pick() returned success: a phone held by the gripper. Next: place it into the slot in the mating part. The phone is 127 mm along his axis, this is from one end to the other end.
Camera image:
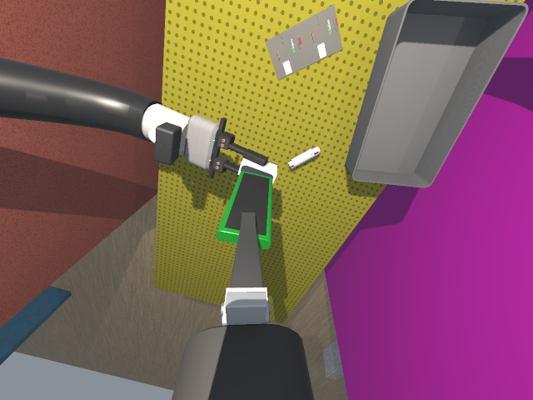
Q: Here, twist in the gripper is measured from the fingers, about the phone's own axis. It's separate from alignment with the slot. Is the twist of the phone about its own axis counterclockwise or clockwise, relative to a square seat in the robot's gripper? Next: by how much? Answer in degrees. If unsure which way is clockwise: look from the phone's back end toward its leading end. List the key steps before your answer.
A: Across its leading end, its midline runs from (240, 173) to (272, 181)
Square in the fingers, that would run from (240, 176) to (272, 178)
So it's rolled about 9° clockwise
Final answer: clockwise, 9 deg
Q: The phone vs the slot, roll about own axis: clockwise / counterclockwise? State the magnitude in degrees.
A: counterclockwise, 7 deg
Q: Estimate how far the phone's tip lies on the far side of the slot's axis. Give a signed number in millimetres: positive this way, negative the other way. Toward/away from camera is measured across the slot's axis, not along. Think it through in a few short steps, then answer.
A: Leading end at (256, 177), slot at (257, 174)
Gap along the axis ≈ 29.6 mm
Pushed straight in, it lands at (258, 169)
Its miss has a component of 5.8 px closer to the camera
Scale that way ≈ 0.61 px/mm
Offset = 5.8 / 0.61 = 9.5 mm
Final answer: -9.5
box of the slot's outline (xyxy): [240, 165, 273, 183]
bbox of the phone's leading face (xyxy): [239, 170, 273, 184]
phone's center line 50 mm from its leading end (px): (252, 195)
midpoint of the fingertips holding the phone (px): (248, 221)
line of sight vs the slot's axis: 25 deg
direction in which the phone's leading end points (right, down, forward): [0.04, -0.50, 0.86]
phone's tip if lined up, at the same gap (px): (254, 183)
